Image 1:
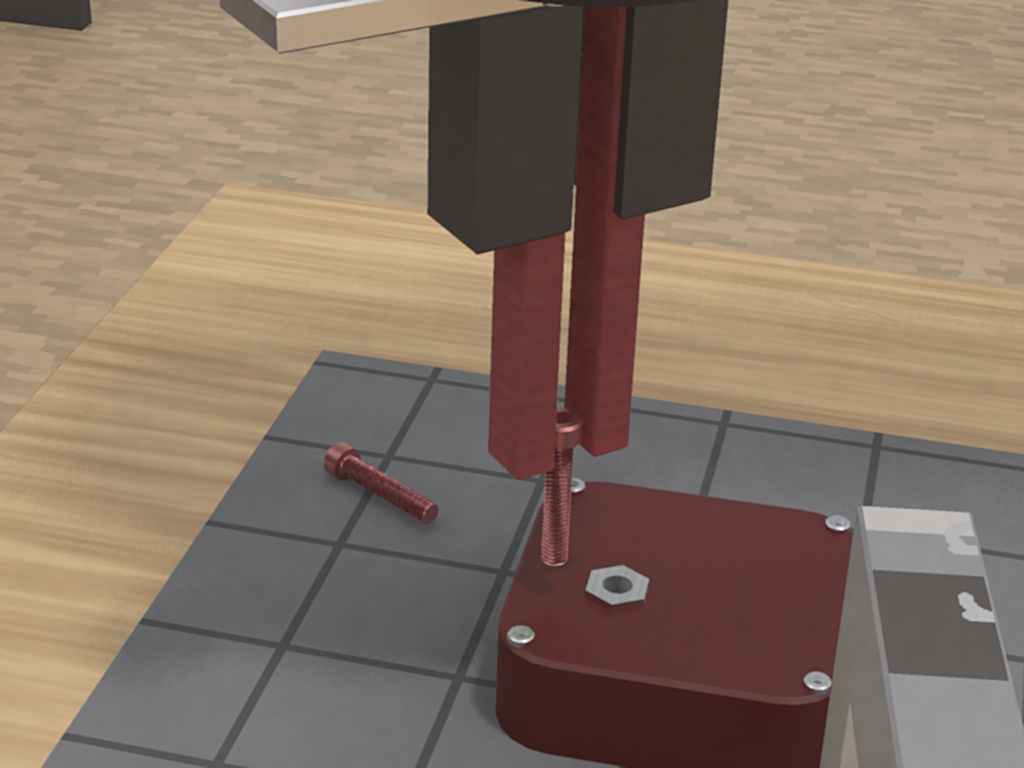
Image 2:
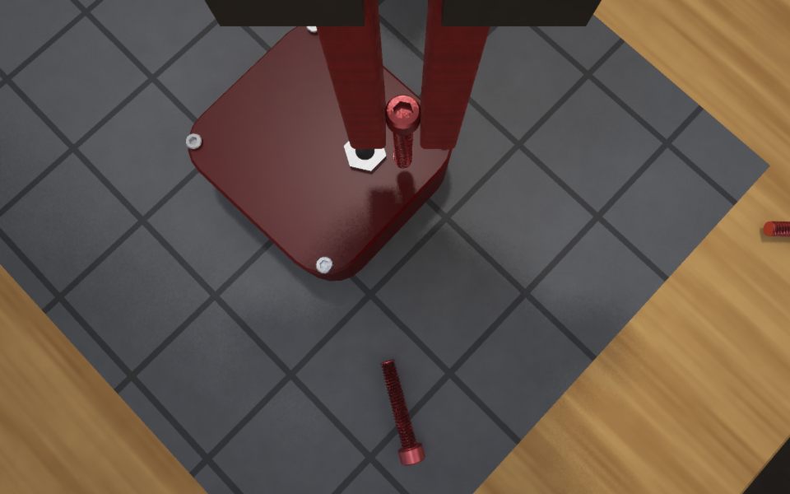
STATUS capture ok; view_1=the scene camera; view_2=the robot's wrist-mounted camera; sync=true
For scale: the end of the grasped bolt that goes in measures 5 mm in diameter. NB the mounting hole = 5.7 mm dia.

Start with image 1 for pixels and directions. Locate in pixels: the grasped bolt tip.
(554, 559)

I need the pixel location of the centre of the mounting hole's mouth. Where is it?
(617, 584)

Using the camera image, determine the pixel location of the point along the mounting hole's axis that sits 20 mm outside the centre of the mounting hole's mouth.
(623, 495)

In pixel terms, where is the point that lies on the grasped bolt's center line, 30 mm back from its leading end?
(561, 421)

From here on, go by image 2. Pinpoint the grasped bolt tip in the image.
(403, 160)

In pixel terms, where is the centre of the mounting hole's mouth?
(365, 150)

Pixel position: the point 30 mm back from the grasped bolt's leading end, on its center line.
(403, 112)

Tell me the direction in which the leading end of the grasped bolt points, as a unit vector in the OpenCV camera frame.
[0.00, 0.15, 0.99]

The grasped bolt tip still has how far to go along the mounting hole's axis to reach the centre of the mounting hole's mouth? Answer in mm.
6 mm

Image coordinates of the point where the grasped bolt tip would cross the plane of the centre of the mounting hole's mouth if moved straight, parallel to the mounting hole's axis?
(403, 167)

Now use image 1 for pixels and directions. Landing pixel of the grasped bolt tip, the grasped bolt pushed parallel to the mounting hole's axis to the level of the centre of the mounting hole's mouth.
(552, 586)

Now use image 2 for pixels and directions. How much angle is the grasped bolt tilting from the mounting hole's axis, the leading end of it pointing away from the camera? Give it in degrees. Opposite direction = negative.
0

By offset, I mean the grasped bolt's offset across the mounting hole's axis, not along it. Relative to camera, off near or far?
Near

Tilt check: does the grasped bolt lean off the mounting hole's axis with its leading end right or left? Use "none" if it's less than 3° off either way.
none

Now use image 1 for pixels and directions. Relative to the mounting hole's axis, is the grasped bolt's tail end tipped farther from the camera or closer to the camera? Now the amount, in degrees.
0°
